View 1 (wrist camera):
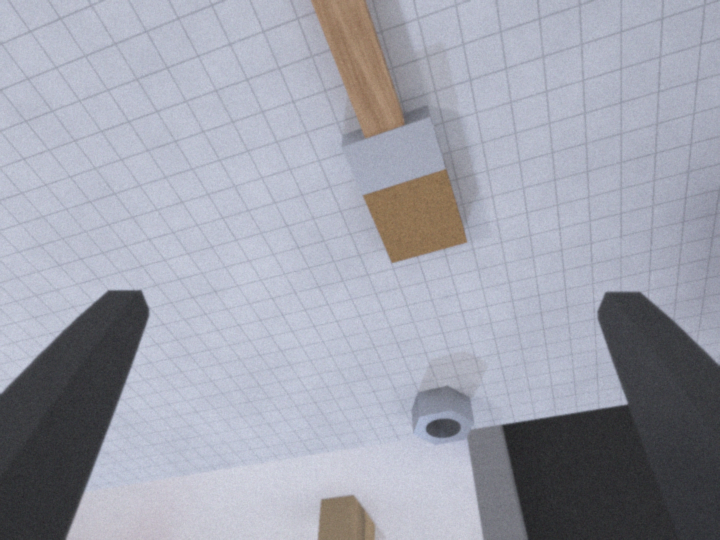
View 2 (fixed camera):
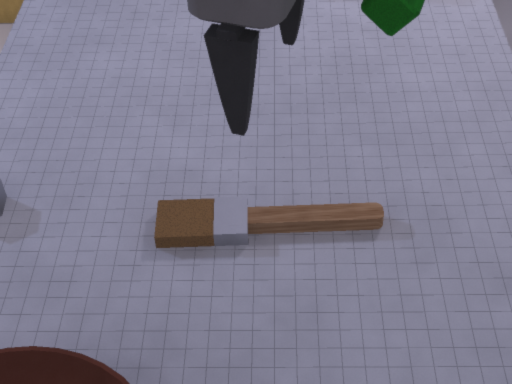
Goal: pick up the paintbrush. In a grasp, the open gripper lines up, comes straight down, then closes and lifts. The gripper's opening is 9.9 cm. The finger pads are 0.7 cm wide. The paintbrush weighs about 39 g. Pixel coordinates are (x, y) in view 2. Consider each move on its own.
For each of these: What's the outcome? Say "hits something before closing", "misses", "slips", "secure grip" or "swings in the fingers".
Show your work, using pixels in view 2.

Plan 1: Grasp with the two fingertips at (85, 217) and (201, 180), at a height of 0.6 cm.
Way in: clear.
Between the pads: nothing. They close 0.9 cm to the side of it.
Answer: misses

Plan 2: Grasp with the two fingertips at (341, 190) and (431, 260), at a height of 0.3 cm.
Way in: clear.
The fingers overlap it by 0.9 cm from their tips.
They meet a corner or a slope.
That's too steep for friction to hold.
Answer: slips

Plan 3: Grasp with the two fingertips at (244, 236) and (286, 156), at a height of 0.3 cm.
Way in: a finger hits the paintbrush at (244, 233).
Answer: hits something before closing

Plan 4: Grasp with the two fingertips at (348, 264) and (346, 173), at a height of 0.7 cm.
Way in: clear.
The fingers overlap it by 0.5 cm from their tips.
Width at the pads: 1.8 cm
Once gripped, the pads press on it about 5° from head-on.
Weight: about 39 g
Center of mass: (249, 220), 7.7 cm horizontally from the middle of where it's gripped
The pads can hold that.
Answer: secure grip

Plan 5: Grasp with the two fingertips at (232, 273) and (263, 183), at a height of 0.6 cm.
Way in: clear.
The fingers overlap it by 0.7 cm from their tips.
Width at the pads: 3.2 cm
Once gripped, the pads press on it about 15° from head-on.
Weight: about 39 g
Center of mass: (249, 220), 0.6 cm horizontally from the middle of where it's gripped
The pads can hold that.
Answer: secure grip
